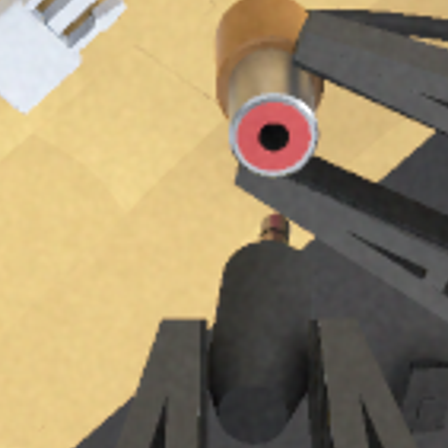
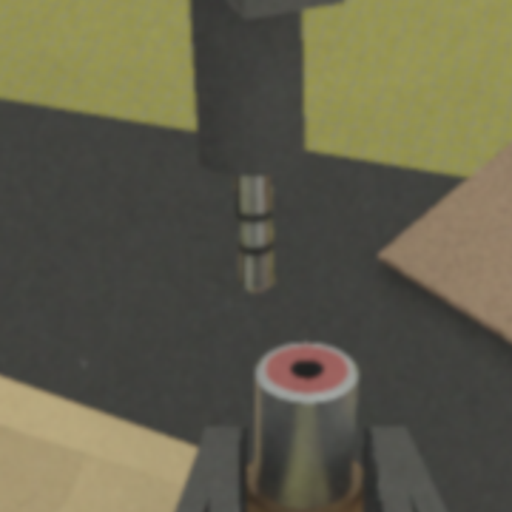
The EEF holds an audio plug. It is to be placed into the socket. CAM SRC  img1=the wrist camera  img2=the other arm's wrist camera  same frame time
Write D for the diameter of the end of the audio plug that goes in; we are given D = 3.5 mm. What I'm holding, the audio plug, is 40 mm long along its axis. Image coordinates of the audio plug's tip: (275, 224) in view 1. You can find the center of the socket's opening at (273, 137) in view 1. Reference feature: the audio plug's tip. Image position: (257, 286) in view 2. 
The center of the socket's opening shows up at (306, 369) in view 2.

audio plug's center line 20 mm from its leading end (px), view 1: (265, 309)
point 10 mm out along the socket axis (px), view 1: (276, 172)
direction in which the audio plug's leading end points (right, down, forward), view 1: [0.09, -0.50, 0.86]
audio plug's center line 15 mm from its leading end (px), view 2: (251, 146)
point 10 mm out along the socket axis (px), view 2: (308, 289)
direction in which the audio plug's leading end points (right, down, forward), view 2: [0.04, 0.84, 0.54]
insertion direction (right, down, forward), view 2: [0.00, 0.79, 0.61]
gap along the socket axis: 12 mm
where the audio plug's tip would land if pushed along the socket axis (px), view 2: (256, 381)
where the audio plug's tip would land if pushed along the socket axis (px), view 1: (272, 181)
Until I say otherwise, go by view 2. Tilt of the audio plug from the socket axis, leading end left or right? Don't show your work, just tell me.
right
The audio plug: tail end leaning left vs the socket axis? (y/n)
yes
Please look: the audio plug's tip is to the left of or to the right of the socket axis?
left
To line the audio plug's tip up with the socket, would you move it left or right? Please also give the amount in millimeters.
5 mm right
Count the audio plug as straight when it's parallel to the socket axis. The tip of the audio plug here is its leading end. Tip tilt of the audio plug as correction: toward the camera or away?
As correction, the tip should be tilted 5° away from the camera.
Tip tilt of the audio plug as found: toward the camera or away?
As found, the tip is tilted 5° toward the camera.
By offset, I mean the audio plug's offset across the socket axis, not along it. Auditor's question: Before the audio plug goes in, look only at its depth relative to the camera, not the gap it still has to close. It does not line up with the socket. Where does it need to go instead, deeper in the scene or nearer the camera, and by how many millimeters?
Deeper in the scene, 2 mm
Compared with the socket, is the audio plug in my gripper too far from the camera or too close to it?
It's too close to the camera.
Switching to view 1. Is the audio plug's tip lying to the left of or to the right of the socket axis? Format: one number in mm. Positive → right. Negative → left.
-1
